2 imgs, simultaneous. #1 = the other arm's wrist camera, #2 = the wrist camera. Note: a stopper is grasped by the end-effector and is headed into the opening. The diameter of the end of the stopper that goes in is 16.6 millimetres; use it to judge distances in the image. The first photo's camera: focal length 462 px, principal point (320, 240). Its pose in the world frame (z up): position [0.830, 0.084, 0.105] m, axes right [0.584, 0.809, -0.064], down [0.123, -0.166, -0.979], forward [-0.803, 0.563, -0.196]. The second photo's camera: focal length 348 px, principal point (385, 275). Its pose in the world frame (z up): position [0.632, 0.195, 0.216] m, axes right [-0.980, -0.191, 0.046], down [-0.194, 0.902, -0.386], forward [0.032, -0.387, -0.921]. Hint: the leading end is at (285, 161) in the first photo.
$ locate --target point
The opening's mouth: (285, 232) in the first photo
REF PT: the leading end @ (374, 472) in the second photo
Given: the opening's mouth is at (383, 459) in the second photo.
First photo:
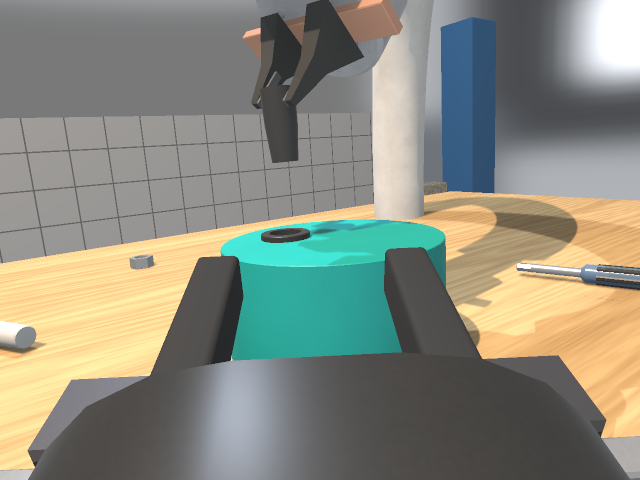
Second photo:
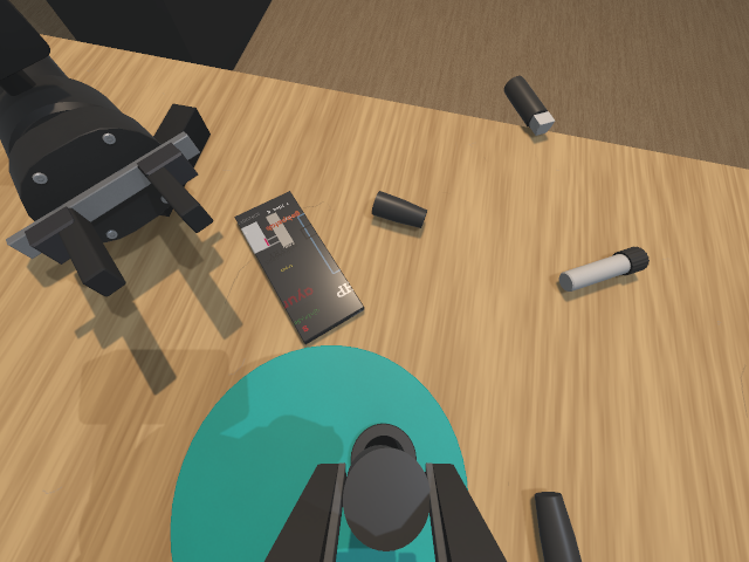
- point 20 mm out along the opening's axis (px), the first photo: (282, 194)
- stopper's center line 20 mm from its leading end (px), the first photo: (280, 121)
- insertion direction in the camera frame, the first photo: [0.06, 0.98, 0.20]
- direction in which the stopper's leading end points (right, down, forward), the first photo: [0.10, 0.98, 0.16]
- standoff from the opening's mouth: 36.5 mm
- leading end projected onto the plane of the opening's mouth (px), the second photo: (373, 459)
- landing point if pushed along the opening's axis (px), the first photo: (290, 232)

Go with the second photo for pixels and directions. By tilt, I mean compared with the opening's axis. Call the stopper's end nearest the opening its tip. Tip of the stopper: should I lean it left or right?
Right.

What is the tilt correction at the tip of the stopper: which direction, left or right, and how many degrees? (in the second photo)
Right, 3°

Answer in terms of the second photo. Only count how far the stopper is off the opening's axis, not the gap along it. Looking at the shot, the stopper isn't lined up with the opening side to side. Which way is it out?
Left

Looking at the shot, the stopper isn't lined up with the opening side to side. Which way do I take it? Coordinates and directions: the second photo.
Right

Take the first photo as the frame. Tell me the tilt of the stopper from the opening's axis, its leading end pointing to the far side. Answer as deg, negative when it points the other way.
-2

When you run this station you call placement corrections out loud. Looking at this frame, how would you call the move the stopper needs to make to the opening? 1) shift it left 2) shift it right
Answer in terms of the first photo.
1

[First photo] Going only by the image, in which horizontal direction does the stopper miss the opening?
Rightward

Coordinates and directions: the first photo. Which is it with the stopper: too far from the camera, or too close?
Too close to the camera, 3.0 mm.

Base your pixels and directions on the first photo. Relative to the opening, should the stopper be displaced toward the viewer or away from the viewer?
Away from the viewer
